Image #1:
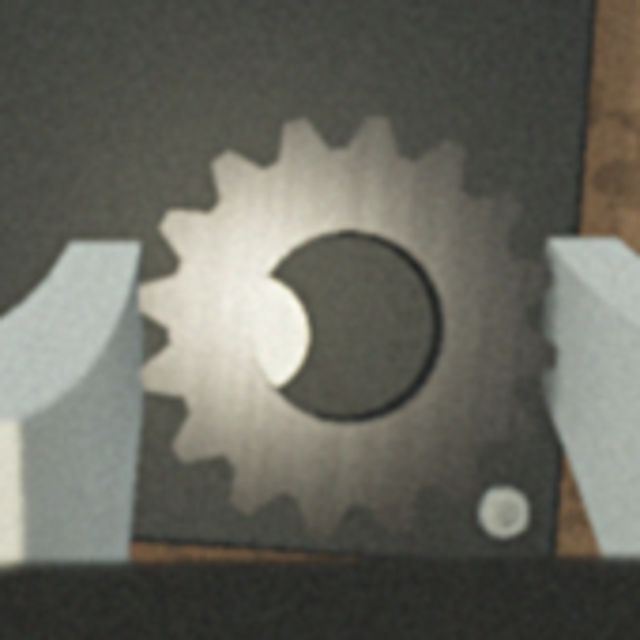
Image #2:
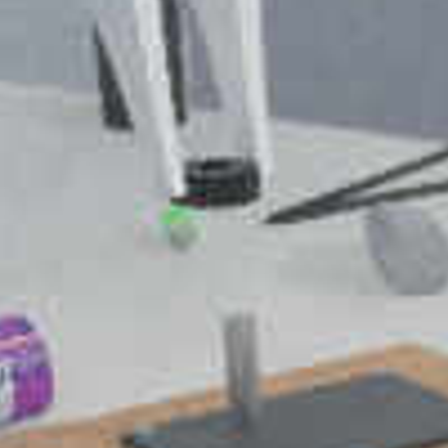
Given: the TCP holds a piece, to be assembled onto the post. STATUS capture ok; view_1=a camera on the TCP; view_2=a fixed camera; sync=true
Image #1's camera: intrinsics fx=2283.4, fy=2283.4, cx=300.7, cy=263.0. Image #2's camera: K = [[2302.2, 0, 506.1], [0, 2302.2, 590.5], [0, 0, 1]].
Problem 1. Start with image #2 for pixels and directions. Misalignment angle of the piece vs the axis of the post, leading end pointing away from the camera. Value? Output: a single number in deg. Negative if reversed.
0

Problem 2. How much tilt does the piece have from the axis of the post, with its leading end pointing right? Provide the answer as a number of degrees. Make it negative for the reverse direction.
-1

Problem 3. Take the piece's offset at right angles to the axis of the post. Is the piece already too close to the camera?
Yes

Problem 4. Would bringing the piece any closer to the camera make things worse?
Yes

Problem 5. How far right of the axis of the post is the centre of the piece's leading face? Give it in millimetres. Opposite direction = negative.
-4

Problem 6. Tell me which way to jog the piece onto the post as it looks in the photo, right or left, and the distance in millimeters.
Right, 4 millimeters
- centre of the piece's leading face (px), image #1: (342, 324)
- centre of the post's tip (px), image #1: (247, 334)
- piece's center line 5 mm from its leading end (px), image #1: (345, 326)
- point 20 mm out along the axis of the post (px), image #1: (249, 341)
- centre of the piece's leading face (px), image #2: (214, 199)
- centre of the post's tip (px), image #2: (238, 316)
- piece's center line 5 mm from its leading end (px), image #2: (213, 181)
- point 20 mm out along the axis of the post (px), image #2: (233, 249)
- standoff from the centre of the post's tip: 36 mm
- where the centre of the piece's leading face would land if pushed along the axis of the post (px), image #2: (224, 321)
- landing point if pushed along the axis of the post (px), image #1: (321, 316)

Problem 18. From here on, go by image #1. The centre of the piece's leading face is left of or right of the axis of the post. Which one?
right
